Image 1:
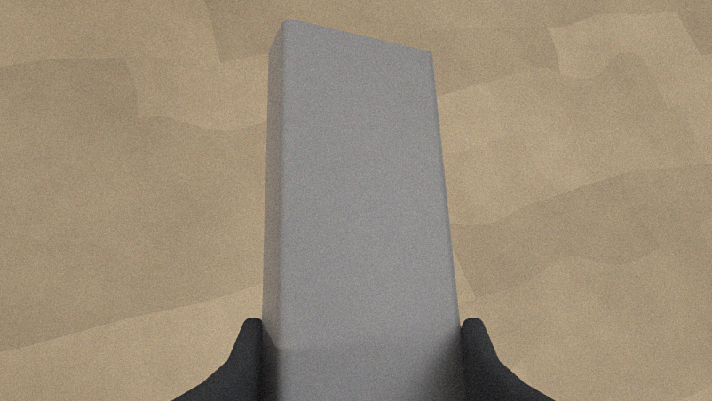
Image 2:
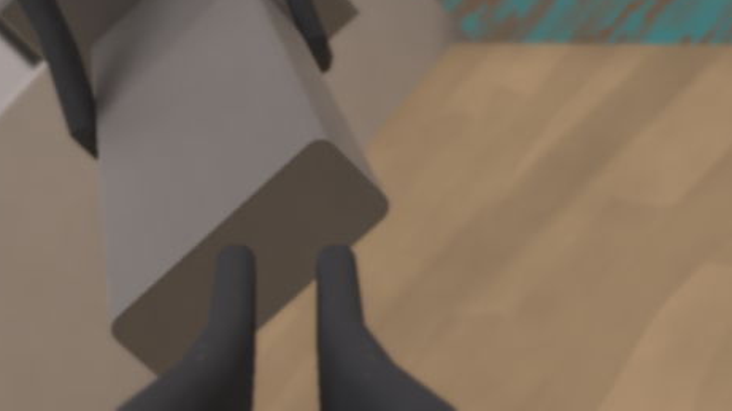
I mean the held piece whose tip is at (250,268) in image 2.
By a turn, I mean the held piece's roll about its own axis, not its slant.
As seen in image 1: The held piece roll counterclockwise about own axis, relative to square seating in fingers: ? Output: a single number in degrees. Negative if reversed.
-21.8
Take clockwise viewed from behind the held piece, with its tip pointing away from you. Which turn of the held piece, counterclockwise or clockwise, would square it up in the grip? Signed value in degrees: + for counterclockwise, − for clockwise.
21.8
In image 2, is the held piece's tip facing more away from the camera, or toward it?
Toward
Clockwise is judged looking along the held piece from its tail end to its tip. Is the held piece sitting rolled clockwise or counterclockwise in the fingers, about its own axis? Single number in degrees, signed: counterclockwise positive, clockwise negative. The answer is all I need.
-21.8
